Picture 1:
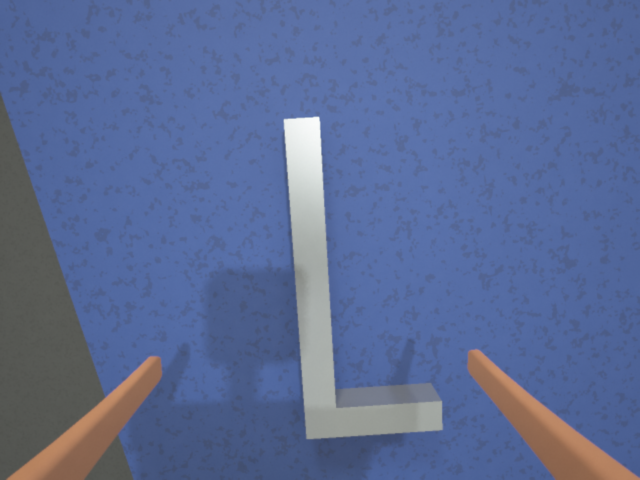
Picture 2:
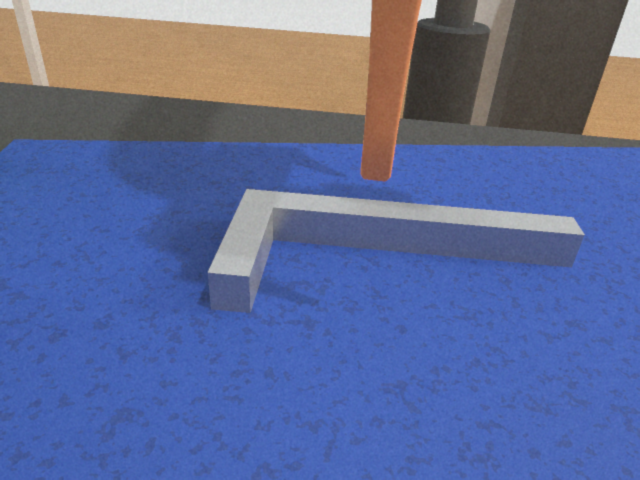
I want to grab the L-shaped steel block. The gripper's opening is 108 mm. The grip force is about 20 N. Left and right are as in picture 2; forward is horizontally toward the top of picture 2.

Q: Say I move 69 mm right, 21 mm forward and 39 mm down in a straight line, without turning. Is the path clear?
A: Yes
